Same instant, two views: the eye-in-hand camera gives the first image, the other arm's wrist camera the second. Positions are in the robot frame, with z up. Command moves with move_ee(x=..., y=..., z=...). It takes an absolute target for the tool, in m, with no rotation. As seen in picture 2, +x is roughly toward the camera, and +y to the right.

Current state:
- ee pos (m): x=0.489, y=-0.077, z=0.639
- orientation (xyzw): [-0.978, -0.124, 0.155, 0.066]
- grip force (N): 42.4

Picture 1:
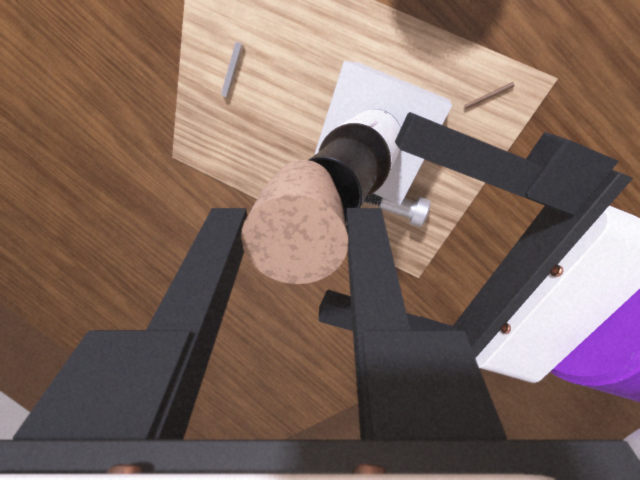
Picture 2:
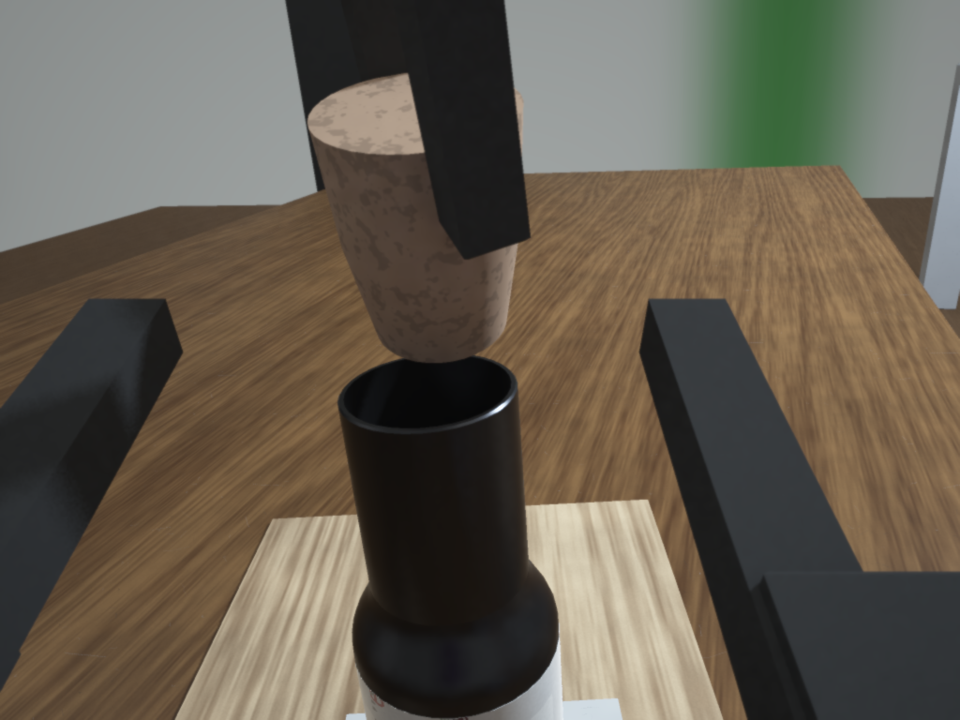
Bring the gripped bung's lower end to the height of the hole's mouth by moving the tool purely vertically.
move_ee(x=0.489, y=-0.077, z=0.628)
